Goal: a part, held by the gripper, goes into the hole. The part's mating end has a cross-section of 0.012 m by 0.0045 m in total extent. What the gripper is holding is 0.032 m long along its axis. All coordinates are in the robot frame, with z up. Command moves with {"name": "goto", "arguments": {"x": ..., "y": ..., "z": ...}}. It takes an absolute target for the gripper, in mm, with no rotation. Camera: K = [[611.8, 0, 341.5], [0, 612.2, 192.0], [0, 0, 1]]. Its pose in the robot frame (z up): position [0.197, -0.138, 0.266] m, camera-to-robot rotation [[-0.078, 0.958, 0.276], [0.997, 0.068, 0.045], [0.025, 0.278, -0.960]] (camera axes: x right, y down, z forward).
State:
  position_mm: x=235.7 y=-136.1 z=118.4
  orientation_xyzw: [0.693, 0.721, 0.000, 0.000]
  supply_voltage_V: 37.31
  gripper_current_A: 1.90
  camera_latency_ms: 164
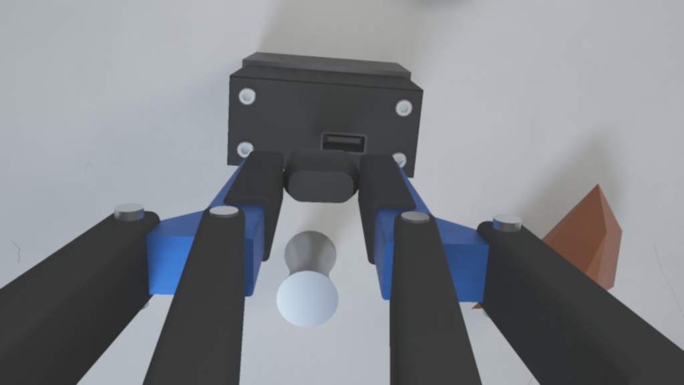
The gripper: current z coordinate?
118.4
